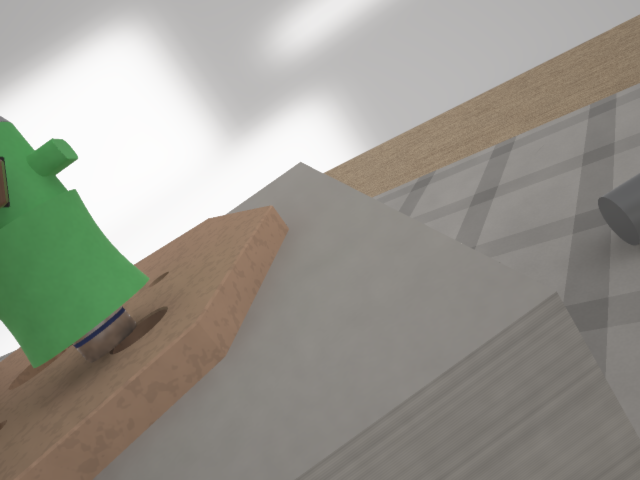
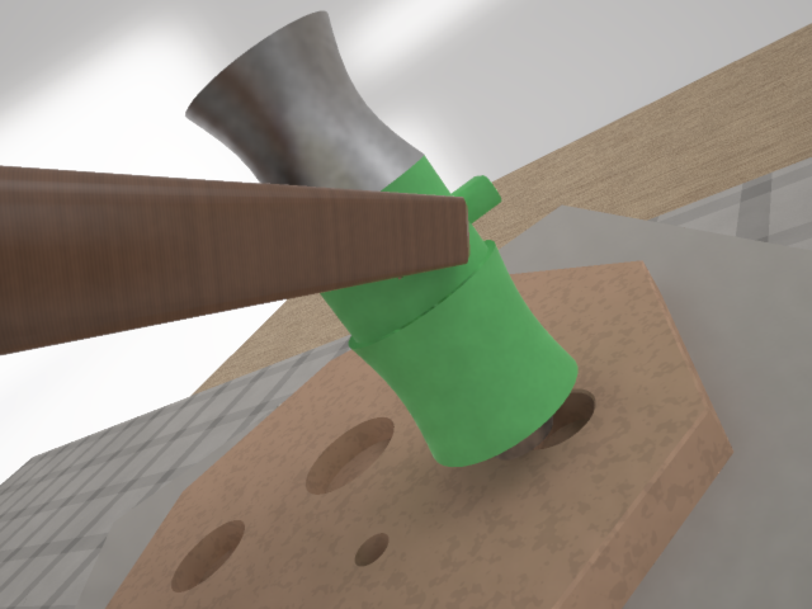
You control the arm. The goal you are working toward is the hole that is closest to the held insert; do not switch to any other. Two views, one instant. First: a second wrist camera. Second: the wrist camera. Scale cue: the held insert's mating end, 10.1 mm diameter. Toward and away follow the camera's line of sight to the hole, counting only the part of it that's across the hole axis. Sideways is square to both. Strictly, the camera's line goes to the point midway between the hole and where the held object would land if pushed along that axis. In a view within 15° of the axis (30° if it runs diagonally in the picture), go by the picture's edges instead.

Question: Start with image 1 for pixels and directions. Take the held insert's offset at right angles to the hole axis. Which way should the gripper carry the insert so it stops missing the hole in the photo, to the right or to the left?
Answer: It should carry it to the right.
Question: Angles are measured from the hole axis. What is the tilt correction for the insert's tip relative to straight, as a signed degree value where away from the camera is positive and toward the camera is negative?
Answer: +4°
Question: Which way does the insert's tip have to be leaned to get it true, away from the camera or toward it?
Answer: Away
